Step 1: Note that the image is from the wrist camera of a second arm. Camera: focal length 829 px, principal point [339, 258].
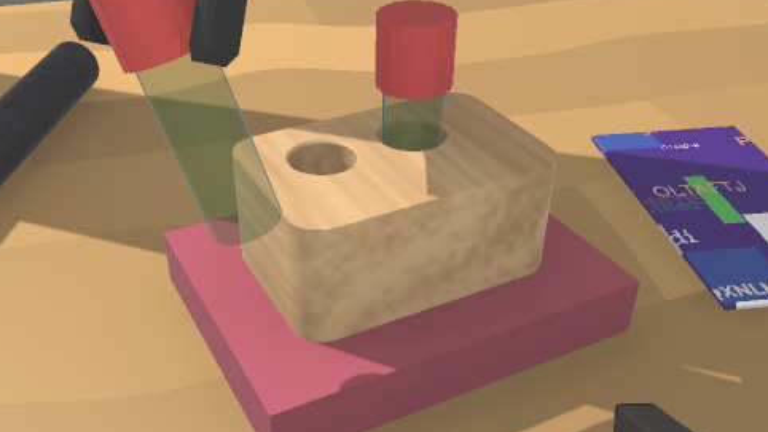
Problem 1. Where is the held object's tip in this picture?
[249, 228]
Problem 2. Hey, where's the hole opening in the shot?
[322, 156]
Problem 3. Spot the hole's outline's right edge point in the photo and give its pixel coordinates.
[357, 154]
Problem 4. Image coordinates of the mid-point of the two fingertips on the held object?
[152, 53]
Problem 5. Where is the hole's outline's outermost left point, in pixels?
[288, 158]
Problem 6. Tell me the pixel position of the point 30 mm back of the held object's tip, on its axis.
[164, 37]
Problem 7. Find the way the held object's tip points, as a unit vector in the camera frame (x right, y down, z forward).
[0.33, 0.84, 0.43]
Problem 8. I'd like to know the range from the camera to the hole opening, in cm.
14.9 cm
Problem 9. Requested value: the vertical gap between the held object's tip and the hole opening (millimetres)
2.9 mm
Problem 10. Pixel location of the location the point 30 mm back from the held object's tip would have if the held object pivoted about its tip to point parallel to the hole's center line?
[231, 33]
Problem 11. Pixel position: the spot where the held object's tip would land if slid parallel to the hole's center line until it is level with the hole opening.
[250, 244]
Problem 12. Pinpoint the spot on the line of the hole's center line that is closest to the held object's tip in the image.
[322, 142]
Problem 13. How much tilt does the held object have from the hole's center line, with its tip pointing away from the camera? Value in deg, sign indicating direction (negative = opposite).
-10
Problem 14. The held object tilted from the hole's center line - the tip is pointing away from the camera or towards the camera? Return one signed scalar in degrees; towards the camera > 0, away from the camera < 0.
10
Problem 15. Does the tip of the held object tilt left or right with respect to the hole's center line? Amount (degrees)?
right, 18 degrees
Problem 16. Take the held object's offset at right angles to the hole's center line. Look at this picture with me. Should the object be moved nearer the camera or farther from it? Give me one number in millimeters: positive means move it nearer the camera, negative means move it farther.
-26.5 mm
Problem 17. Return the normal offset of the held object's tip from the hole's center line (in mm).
29.3 mm
